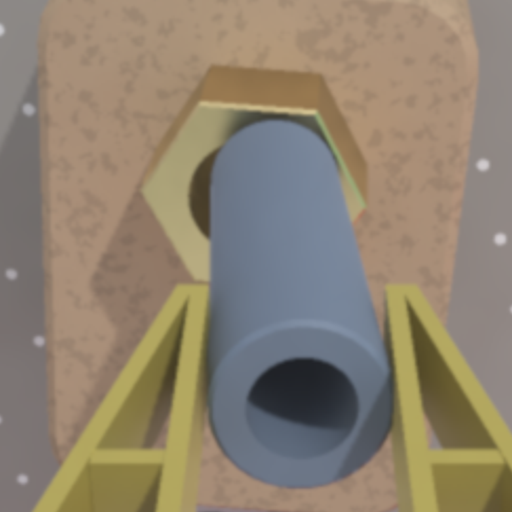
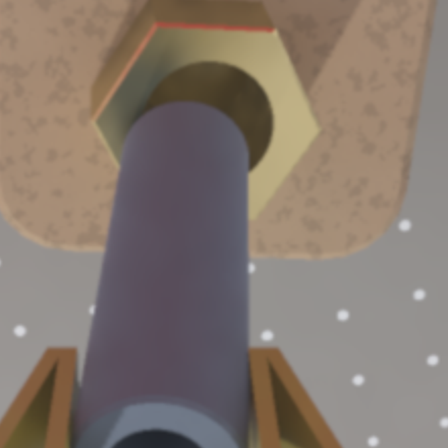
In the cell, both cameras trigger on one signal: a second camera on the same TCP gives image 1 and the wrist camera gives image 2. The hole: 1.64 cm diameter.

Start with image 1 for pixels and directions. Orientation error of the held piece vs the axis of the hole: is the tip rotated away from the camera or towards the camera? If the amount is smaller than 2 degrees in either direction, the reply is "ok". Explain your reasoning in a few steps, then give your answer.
Tip at (274, 182)
50 mm back along its center line: (296, 360)
If it were straight, that would be at (236, 411)
The difference has a component of 57.9 px towards the camera
At about 9.56 px/mm, that's 57.9 / 9.56 = 6.1 mm
Its back end leans asin(6.1 / 50) = 7° that way, so its tip points away from the camera
Final answer: away
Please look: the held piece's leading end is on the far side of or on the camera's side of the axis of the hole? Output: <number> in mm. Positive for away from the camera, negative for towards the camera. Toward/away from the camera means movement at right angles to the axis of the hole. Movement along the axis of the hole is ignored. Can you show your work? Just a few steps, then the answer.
Image 1: tip at (274, 182), hole at (253, 200)
Image 2: tip at (185, 160), hole at (207, 126)
Let g be the gap along the axis, d the offset away from image 1's camera, and s the offset to the right in image 1
s ≈ 2.2 mm
In image 1 it looks -2.7 mm out along the axis: 0.43 g + 0.9 d - 0.01 s = -2.7
In image 2 it looks 3.3 mm out along the axis: 0.33 g - 0.86 d - 0.39 s = 3.3
Solving: g = 2.2 mm, d = -4.0 mm
Final answer: -4.0
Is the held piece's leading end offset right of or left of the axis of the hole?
right
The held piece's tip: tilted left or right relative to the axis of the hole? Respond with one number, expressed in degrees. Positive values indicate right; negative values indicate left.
-5
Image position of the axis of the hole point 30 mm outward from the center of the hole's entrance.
(229, 320)
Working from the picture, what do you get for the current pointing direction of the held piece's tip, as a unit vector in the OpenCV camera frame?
[-0.05, -0.37, 0.93]
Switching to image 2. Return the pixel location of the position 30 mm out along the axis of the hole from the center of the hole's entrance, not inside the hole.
(232, 221)
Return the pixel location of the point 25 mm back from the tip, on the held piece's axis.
(176, 264)
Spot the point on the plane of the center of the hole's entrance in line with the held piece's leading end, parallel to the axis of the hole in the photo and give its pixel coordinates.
(183, 154)
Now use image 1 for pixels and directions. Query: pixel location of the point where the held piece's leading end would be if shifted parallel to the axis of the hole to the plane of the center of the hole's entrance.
(276, 174)
